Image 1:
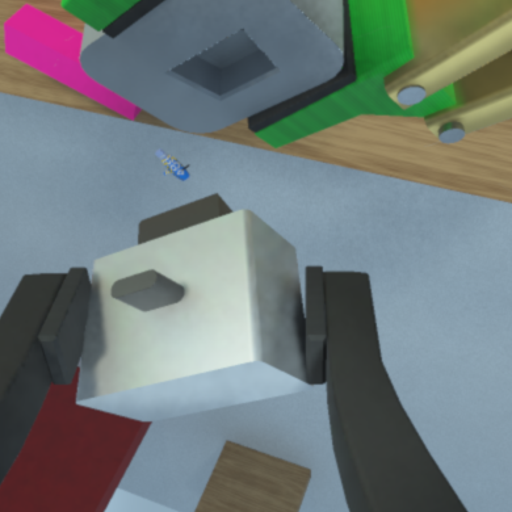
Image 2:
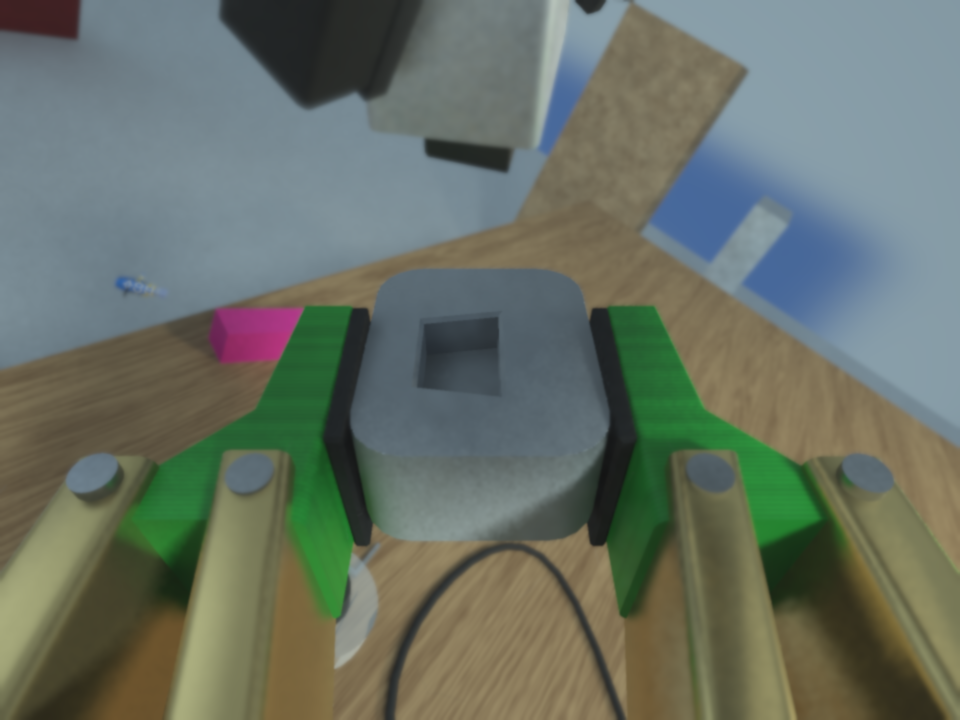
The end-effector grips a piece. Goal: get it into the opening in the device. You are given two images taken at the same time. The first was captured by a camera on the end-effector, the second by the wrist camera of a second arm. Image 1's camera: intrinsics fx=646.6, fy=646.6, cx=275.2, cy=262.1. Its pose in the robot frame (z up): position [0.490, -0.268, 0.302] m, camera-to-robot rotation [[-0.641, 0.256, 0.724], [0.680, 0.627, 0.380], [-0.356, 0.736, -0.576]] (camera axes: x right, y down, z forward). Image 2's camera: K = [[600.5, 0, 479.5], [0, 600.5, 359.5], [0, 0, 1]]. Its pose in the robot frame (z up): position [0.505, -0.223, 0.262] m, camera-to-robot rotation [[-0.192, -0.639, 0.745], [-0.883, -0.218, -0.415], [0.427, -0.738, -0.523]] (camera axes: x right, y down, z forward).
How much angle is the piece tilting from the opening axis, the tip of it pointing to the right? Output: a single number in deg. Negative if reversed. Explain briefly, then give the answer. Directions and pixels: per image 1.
Tip at (194, 218)
20 mm back along its center line: (194, 348)
If it were straight, that would be at (184, 353)
The difference has a component of 10.1 px to the right
At about 7.51 px/mm, that's 10.1 / 7.51 = 1.3 mm
Its back end leans asin(1.3 / 20) = 4° that way, so its tip points to the left
Answer: -4
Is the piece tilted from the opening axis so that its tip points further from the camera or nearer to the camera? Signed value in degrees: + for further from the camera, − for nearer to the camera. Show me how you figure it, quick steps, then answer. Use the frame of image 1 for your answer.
If it were straight, the piece would be seen about 66° from end-on
It's seen about 60° from end-on
Its back end leans 66 - 60 = 6° nearer to the camera, so its tip points further from the camera
Answer: 6
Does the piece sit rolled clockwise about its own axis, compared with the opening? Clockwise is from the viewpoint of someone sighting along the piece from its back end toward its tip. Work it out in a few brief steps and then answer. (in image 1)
Across its tip, its midline runs from (159, 231) to (231, 205)
Matched to the opening, that would run from (164, 233) to (226, 202)
So it's rolled about 10° clockwise
Answer: yes
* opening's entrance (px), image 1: (226, 69)
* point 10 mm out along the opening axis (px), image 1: (223, 123)
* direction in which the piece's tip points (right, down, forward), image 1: [-0.06, -0.89, 0.44]
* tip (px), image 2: (478, 135)
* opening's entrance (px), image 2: (460, 350)
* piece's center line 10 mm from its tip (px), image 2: (480, 29)
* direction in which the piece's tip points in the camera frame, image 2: [-0.03, 0.67, 0.74]
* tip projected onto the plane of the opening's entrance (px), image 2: (478, 339)
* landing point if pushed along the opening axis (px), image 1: (206, 67)
